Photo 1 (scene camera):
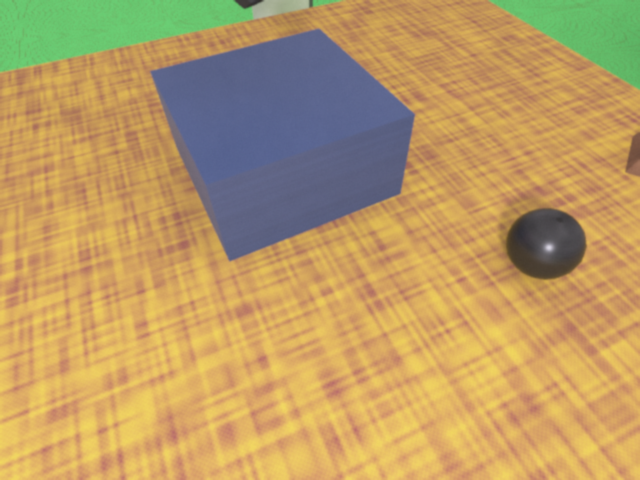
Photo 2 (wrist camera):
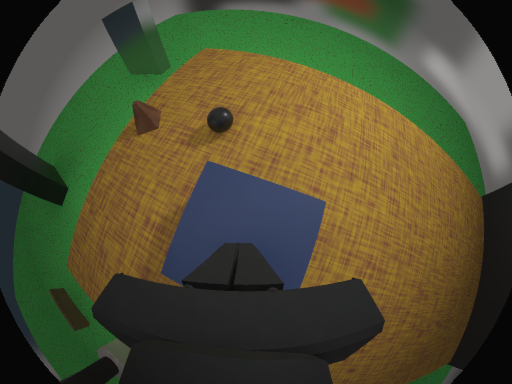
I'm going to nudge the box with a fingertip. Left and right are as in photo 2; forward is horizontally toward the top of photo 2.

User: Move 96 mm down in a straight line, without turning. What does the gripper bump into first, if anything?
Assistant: The box
